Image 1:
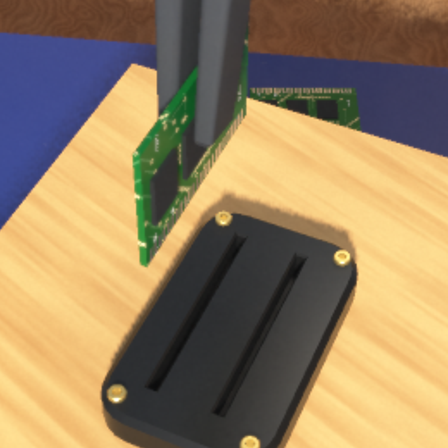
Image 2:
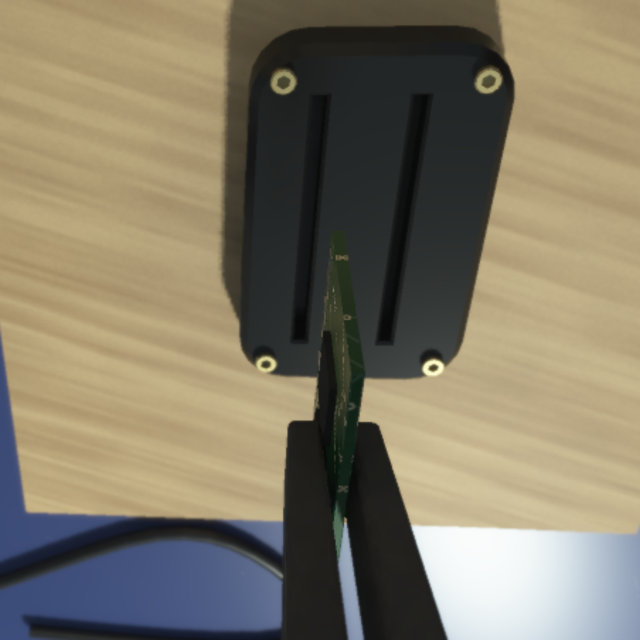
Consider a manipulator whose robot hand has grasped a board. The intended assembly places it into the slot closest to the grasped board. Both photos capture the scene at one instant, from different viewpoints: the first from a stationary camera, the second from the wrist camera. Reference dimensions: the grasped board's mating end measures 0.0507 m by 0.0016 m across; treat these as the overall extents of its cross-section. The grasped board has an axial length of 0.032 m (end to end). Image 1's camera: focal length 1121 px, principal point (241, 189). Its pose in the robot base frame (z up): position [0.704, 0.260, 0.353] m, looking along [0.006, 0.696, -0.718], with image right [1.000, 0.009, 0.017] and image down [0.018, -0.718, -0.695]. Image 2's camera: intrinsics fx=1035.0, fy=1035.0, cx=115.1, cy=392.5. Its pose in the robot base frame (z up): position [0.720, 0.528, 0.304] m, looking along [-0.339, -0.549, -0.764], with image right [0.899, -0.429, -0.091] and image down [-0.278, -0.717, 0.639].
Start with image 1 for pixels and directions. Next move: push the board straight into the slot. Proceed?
Yes. It's lined up and straight, so push it straight in.

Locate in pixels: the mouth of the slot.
(199, 306)

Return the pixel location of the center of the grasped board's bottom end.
(196, 185)

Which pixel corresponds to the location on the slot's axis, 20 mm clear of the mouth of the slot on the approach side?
(198, 253)

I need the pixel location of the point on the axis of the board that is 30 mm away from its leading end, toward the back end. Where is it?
(195, 80)

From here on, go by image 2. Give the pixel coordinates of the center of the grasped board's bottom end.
(322, 374)

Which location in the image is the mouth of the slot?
(308, 229)

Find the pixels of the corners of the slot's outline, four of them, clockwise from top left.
(313, 96), (327, 96), (305, 341), (293, 341)

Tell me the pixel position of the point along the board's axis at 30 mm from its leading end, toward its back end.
(336, 517)

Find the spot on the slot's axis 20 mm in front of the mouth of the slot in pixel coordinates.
(314, 290)

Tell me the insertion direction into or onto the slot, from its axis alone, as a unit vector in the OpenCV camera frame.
[0.09, -0.64, 0.76]

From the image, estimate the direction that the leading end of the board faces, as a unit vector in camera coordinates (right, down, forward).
[0.09, -0.64, 0.76]

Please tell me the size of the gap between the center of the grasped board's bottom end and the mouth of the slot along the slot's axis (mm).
43 mm

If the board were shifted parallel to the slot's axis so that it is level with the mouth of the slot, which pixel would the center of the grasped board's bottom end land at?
(308, 229)

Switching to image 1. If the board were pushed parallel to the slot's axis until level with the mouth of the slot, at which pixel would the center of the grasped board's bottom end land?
(198, 306)
